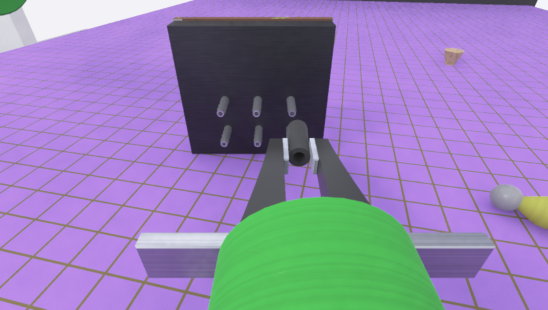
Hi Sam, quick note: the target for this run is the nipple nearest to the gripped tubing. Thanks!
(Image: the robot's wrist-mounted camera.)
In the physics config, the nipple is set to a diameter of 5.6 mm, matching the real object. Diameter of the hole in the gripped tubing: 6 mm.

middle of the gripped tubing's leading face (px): (297, 128)
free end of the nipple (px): (292, 113)
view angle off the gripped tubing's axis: 29°
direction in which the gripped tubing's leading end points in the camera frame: [0.04, -0.56, 0.82]
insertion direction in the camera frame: [0.00, -0.57, 0.82]
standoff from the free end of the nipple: 18 mm
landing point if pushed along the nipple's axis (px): (295, 113)

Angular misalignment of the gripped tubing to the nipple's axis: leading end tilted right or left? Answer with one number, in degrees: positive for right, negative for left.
2

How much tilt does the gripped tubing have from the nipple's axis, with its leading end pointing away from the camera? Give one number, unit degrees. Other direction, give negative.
1

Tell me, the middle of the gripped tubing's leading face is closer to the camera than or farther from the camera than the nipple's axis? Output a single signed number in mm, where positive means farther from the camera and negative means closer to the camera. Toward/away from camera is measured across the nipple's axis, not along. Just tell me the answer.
0

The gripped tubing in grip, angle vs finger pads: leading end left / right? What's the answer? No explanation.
right
